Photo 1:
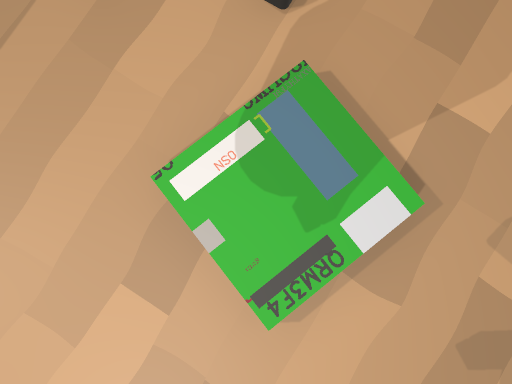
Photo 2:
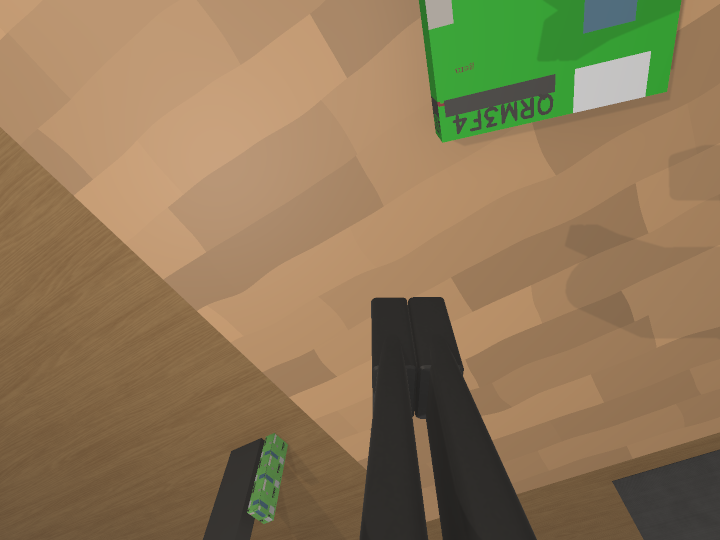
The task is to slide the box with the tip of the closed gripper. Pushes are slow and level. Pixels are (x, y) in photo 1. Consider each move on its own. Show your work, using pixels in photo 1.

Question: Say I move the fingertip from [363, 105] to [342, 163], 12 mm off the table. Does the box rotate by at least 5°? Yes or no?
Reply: Center of mass: [285, 192]
Looking along the push, its line passes 30 mm left of the center of mass.
Pushing on the left turns it clockwise.
Answer: Yes

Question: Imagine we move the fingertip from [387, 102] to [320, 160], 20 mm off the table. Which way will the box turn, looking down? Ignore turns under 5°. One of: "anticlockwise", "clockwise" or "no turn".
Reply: Center of mass: [285, 192]
Looking along the push, its line passes 1 mm right of the center of mass.
That leaves almost no lever to turn it.
Answer: no turn

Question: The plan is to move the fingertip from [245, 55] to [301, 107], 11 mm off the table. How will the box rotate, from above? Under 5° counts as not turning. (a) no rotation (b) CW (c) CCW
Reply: Center of mass: [285, 192]
Looking along the push, its line passes 53 mm left of the center of mass.
Pushing on the left turns it clockwise.
Answer: b
